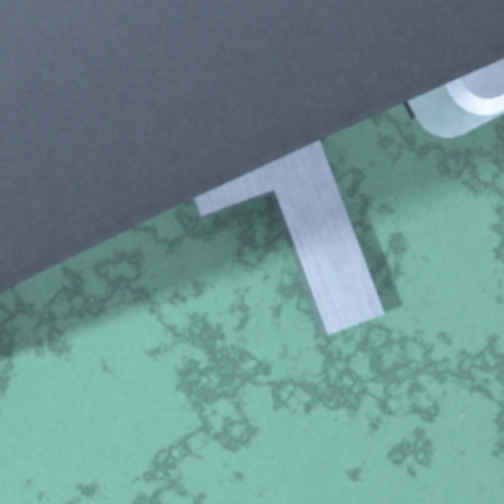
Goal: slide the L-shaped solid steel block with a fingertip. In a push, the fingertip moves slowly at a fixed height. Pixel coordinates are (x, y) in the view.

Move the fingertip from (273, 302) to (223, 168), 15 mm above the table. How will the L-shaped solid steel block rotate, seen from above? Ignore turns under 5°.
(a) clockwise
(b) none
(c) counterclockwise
a
